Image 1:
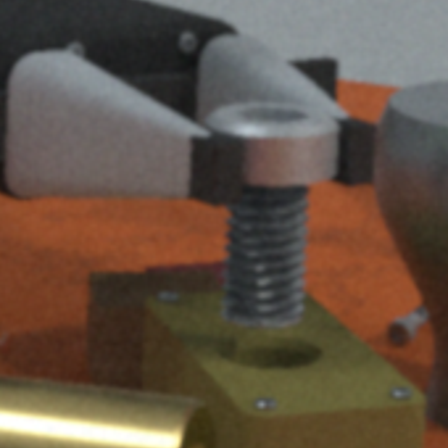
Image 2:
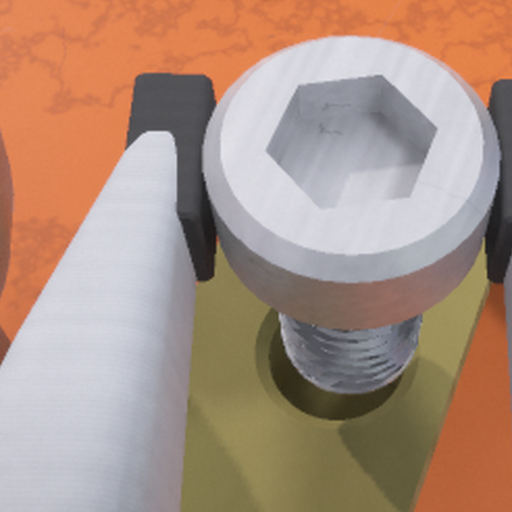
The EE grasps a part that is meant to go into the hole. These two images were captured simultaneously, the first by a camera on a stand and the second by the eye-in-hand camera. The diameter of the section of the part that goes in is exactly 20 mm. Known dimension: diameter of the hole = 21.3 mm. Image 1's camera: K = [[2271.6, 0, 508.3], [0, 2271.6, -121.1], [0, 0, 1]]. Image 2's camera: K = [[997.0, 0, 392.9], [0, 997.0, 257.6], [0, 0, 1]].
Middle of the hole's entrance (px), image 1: [270, 352]
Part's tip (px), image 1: [262, 317]
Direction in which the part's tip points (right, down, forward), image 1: [-0.06, 0.99, 0.10]
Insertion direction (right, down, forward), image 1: [-0.06, 0.99, 0.10]
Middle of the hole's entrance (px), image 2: [337, 350]
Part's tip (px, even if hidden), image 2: [350, 334]
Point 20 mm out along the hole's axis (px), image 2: [336, 291]
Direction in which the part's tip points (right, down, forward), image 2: [-0.04, 0.48, 0.88]
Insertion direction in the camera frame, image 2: [-0.04, 0.48, 0.88]
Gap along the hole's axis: 8 mm
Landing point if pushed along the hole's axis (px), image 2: [350, 356]
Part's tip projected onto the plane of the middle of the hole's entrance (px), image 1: [260, 352]
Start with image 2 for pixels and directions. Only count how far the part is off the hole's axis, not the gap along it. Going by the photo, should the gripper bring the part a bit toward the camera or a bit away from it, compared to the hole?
A bit away from the camera, 1 mm.
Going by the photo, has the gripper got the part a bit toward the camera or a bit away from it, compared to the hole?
A bit toward the camera, 1 mm.
